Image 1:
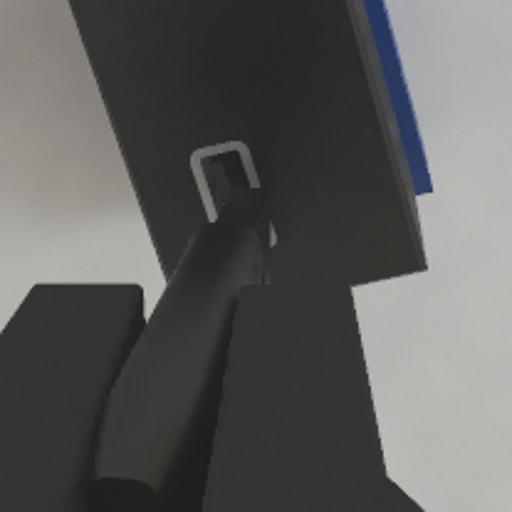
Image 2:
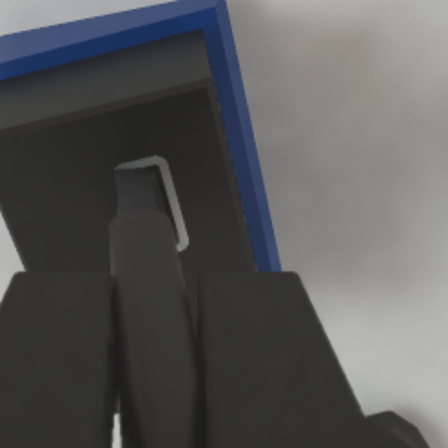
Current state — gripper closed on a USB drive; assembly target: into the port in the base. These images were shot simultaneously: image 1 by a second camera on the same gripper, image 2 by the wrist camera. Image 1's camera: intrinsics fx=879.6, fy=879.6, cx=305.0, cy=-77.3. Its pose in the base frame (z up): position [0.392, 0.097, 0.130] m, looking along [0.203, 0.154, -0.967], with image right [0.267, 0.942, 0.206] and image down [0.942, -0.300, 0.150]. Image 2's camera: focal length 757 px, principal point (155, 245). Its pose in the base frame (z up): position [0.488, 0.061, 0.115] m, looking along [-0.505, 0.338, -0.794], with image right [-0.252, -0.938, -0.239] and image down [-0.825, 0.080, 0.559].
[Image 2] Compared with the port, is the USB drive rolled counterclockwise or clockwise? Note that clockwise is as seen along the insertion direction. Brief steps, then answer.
Across its tip, its midline runs from (114, 209) to (150, 207)
Matched to the port, that would run from (115, 212) to (149, 203)
So it's rolled about 15° clockwise
Answer: Clockwise

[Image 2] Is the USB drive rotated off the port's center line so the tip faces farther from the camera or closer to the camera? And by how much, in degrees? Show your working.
Tip at (132, 208)
30 mm back along its center line: (155, 382)
If it were straight, that would be at (124, 363)
The difference has a component of 19.6 px farther from the camera
At about 8.17 px/mm, that's 19.6 / 8.17 = 2.4 mm
Its tail end leans asin(2.4 / 30) = 5° that way, so its tip points closer to the camera
Answer: Closer, 5°

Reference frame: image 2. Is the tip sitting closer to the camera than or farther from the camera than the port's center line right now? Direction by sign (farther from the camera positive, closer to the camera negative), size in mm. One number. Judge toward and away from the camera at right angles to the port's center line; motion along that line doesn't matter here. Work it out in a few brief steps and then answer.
Image 2: tip at (132, 208), port at (152, 208)
Image 1: tip at (251, 236), port at (233, 199)
Let g be the gap along the axis, d the offset away from image 2's camera, and s the offset to the right in image 2
s ≈ -2.6 mm
In image 2 it looks 0.0 mm out along the axis: 0.48 g + 0.88 d + 0.02 s = 0.0
In image 1 it looks 3.5 mm out along the axis: 0.51 g - 0.84 d + 0.16 s = 3.5
Solving: g = 4.1 mm, d = -2.2 mm
Answer: -2.2

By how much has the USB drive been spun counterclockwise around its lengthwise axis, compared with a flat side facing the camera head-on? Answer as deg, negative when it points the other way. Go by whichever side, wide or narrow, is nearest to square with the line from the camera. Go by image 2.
-6

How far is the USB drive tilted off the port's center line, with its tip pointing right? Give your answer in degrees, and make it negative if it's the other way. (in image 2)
-6

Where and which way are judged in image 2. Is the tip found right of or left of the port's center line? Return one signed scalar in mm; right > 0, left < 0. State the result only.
-2.6
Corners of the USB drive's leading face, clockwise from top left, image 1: (231, 185), (270, 187), (271, 286), (233, 283)
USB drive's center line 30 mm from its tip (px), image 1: (180, 416)
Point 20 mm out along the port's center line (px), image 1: (210, 309)
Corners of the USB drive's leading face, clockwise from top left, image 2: (113, 167), (150, 166), (150, 245), (116, 247)
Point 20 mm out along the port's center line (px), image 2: (151, 296)
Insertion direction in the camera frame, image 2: [0.00, -0.52, 0.85]
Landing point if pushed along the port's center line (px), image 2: (133, 193)
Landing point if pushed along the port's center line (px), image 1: (254, 217)
